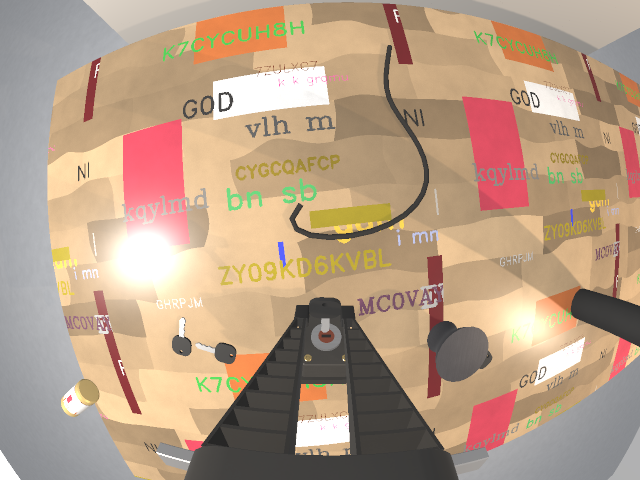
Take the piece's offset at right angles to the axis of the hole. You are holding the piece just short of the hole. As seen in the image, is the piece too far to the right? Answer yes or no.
No

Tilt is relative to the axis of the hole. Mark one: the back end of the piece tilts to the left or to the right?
left

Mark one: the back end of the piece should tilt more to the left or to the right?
right
